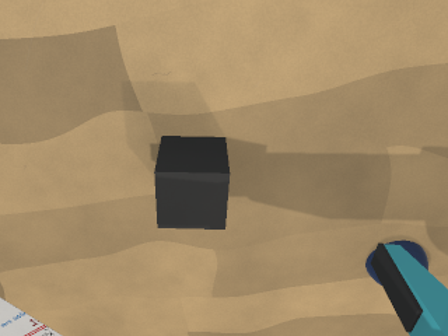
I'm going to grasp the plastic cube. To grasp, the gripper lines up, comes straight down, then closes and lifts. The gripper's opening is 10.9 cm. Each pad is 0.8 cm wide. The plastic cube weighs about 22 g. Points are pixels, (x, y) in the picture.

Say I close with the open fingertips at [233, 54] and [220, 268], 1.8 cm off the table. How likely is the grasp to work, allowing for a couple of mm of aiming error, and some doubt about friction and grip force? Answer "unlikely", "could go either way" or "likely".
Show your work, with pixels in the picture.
Way in: clear.
The fingers overlap it by 1.1 cm from their tips.
Width at the pads: 2.8 cm
Once gripped, the pads press on it head-on.
Weight: about 22 g
Center of mass: [192, 181], 1.4 cm horizontally from the middle of where it's gripped
The pads can hold that.
Answer: likely
